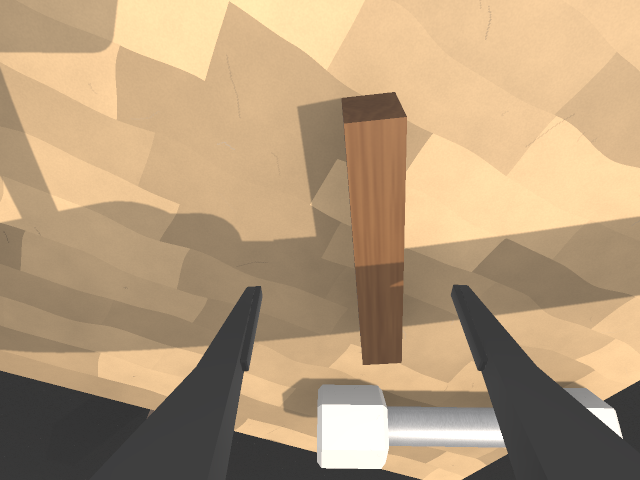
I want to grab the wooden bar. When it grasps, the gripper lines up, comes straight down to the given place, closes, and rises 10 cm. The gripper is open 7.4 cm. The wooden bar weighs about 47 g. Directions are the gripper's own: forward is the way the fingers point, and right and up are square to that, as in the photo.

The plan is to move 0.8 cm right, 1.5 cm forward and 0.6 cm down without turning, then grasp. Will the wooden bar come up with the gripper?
No
